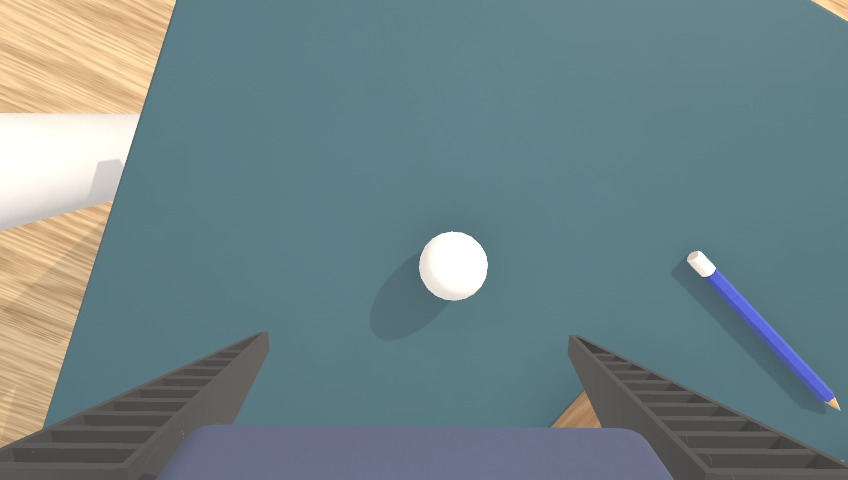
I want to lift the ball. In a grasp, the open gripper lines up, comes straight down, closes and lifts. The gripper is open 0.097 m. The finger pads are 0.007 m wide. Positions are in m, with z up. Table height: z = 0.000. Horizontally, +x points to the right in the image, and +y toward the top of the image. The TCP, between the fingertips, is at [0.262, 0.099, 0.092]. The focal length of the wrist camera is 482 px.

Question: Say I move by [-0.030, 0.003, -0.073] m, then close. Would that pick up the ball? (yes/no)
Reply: no

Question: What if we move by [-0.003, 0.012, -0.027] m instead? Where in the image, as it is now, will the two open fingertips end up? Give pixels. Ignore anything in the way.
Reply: [280, 279] and [540, 282]

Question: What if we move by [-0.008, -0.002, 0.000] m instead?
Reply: [243, 345] and [542, 348]
